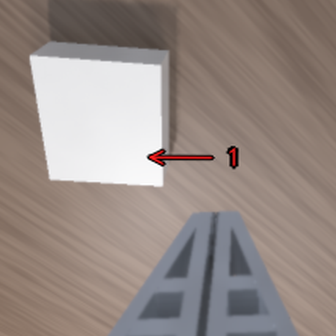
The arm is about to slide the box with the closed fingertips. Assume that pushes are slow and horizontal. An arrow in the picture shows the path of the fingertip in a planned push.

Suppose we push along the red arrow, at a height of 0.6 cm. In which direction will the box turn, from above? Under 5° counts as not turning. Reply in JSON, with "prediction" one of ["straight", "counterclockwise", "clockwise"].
{"prediction": "clockwise"}
